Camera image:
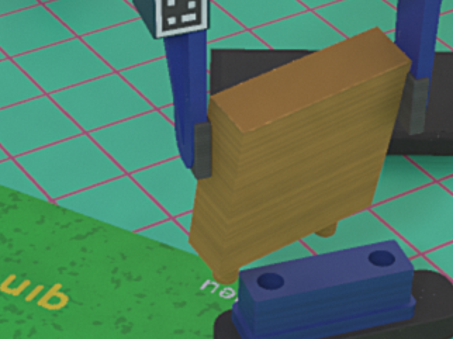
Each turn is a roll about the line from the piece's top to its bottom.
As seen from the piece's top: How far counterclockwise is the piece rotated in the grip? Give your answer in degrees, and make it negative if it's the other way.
+16
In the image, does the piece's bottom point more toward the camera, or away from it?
Away
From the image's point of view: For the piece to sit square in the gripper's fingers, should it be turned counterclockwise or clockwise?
Clockwise
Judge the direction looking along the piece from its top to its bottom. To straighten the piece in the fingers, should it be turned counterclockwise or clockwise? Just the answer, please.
Clockwise
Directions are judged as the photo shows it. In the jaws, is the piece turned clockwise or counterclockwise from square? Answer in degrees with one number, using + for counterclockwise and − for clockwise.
+16
